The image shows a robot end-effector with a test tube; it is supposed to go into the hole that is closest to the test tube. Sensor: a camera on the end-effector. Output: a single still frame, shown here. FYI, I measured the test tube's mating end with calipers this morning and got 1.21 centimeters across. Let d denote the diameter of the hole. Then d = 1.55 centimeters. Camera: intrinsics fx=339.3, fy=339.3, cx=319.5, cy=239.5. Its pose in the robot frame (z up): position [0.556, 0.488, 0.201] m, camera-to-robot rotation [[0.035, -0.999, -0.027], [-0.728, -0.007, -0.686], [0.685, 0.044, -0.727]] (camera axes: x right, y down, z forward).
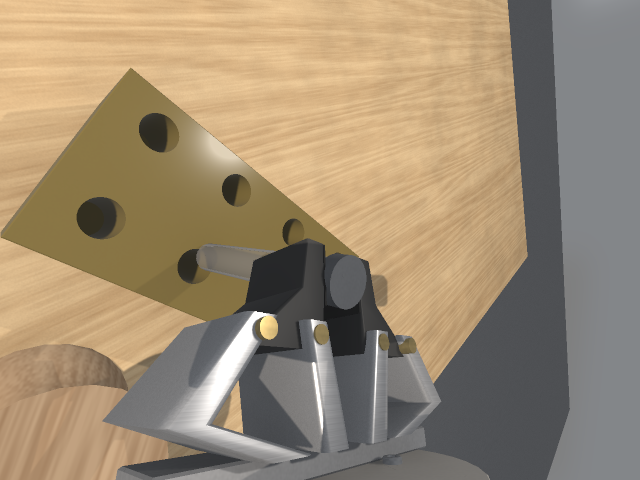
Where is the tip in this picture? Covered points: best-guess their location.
(208, 256)

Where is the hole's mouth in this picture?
(195, 266)

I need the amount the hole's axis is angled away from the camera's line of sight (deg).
24 degrees

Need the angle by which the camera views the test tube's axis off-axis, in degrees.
26 degrees

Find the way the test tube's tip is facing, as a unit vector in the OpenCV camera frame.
[-0.69, -0.04, 0.73]

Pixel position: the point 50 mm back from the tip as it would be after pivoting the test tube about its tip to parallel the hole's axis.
(274, 268)

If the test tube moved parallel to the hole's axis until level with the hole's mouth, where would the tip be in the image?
(207, 256)

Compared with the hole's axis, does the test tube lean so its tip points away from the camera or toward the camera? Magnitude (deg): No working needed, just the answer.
0 degrees

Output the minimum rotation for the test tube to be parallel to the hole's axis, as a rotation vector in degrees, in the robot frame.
[0, 0, 0]

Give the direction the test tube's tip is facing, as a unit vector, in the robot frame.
[0.00, 0.00, -1.00]

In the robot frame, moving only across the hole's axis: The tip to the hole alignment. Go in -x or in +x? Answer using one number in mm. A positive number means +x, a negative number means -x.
-4

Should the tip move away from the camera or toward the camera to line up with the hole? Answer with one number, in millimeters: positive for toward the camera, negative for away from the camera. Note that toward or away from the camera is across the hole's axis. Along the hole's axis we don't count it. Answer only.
4

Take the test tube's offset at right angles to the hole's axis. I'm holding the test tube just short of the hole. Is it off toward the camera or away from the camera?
It's off away from the camera.

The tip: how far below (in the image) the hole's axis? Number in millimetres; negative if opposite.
-5

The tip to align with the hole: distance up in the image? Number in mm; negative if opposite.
-5

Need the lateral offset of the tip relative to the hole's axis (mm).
7 mm
